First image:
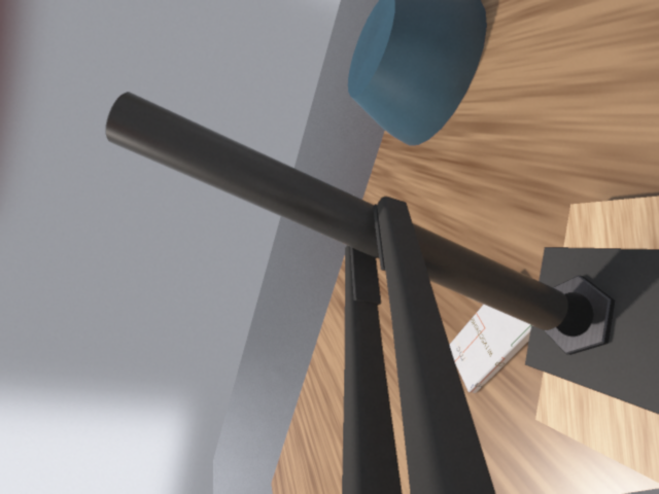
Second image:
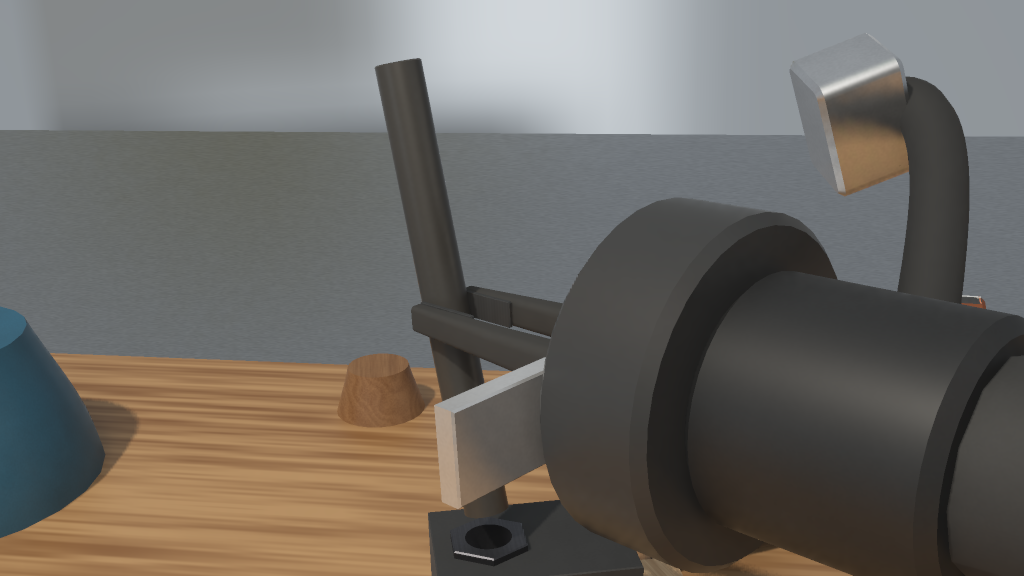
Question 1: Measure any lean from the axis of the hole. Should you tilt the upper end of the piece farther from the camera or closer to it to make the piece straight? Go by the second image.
closer

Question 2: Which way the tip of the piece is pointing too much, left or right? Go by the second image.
It points too much to the right.

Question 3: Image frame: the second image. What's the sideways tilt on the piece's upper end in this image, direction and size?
Left, 9°
